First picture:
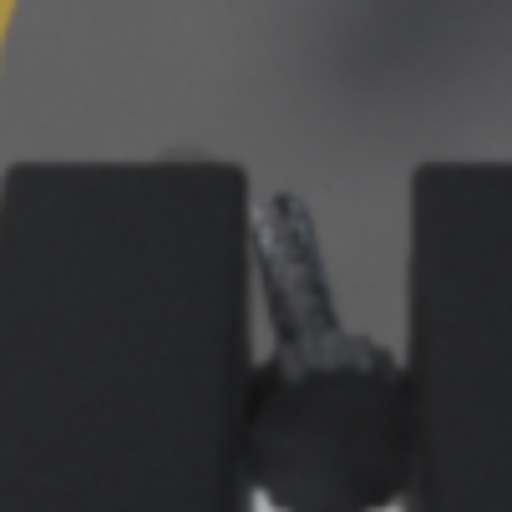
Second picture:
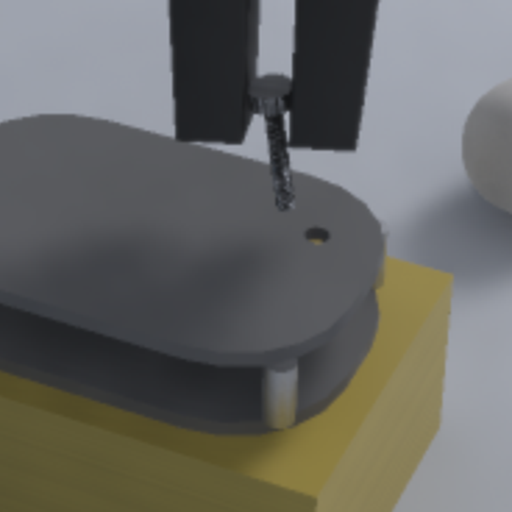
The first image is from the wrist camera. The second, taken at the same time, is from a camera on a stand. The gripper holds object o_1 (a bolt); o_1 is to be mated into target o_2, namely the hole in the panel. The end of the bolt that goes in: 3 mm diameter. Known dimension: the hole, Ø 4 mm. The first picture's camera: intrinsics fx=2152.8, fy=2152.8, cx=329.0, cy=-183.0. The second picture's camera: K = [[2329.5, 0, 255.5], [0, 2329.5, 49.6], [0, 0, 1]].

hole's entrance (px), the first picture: (187, 181)
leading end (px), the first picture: (279, 219)
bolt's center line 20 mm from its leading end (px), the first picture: (331, 428)
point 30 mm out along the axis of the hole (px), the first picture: (125, 500)
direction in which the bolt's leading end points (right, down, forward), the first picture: [-0.13, -0.24, 0.96]
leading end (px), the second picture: (285, 206)
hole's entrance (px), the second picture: (316, 235)
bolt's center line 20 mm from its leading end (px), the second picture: (271, 94)
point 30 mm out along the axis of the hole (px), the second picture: (325, 68)
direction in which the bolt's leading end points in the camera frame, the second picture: [0.11, 0.85, 0.51]
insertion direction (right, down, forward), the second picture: [-0.03, 0.85, 0.53]
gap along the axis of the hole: 5.0 mm
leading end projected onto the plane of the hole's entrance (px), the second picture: (284, 233)
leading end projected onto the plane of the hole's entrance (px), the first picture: (282, 178)
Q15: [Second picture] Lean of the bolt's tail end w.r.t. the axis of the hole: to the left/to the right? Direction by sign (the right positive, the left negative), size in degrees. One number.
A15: -8
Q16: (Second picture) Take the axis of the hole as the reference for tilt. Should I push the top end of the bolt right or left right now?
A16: Right
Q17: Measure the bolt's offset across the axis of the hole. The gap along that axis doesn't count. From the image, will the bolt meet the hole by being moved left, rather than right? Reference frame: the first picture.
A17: Yes
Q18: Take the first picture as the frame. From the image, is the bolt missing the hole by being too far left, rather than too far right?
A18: No
